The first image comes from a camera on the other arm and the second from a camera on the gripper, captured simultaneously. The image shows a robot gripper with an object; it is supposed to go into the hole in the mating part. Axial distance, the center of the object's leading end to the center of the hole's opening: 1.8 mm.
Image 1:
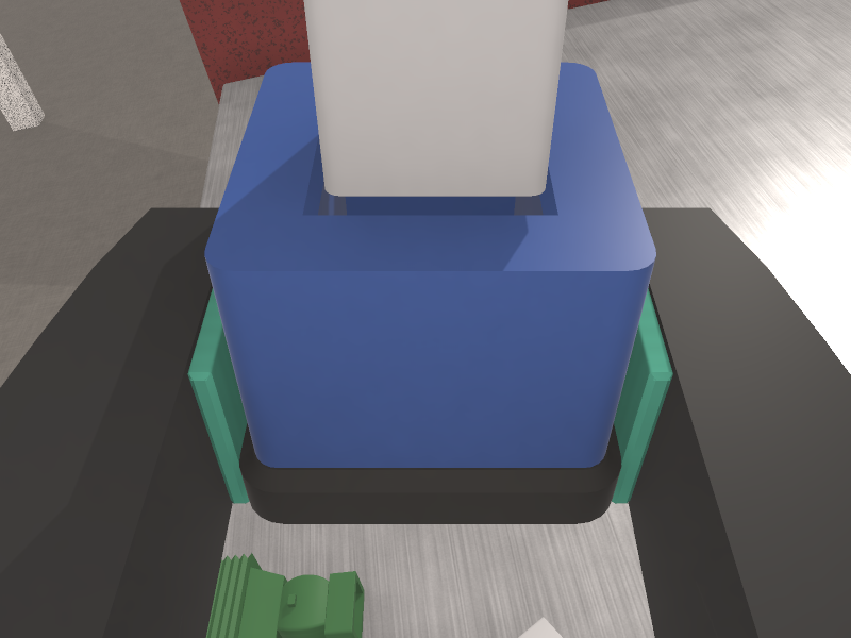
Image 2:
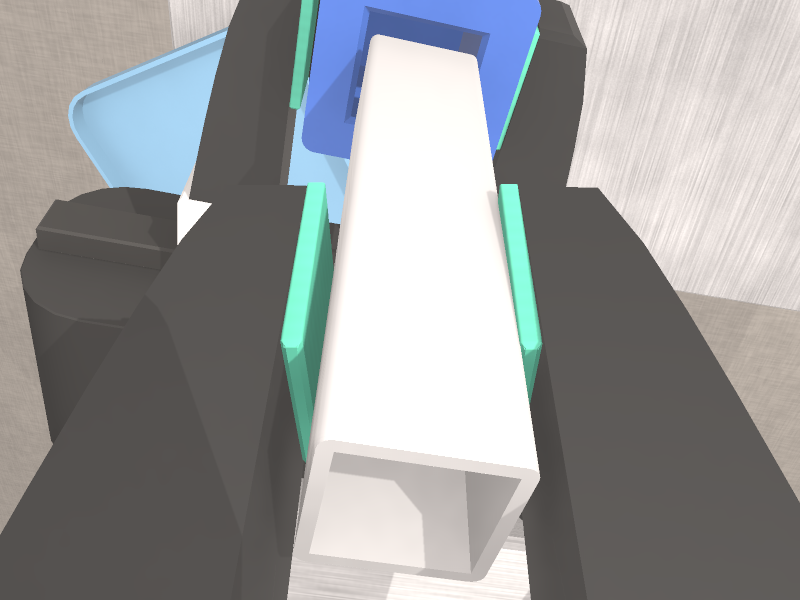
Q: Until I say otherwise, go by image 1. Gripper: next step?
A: Shift the object 0.1 cm to the far side. Then push it straight in.
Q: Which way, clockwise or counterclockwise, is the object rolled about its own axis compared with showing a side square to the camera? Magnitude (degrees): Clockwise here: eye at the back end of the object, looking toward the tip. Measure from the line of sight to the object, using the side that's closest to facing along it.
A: 0°
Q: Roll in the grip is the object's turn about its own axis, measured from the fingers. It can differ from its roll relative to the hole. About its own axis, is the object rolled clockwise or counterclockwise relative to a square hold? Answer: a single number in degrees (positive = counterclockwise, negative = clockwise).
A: -12
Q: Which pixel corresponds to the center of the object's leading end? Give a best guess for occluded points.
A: (434, 137)
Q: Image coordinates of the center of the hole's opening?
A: (430, 147)
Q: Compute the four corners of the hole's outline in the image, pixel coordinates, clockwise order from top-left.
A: (336, 98), (524, 98), (544, 208), (316, 208)
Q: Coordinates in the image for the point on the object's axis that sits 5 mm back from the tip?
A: (435, 73)
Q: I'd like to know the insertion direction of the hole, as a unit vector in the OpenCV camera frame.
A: [0.00, 0.73, 0.68]
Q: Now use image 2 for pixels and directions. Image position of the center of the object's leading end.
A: (414, 95)
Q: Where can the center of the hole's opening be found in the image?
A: (414, 80)
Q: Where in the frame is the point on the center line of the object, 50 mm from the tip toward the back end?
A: (411, 338)
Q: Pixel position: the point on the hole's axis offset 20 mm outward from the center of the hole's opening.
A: (413, 148)
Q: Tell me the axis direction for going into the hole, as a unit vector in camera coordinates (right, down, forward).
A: [0.01, -0.64, 0.77]
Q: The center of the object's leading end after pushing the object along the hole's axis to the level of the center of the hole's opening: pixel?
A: (414, 90)
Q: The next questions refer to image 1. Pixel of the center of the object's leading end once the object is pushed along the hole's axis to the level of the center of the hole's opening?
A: (434, 158)
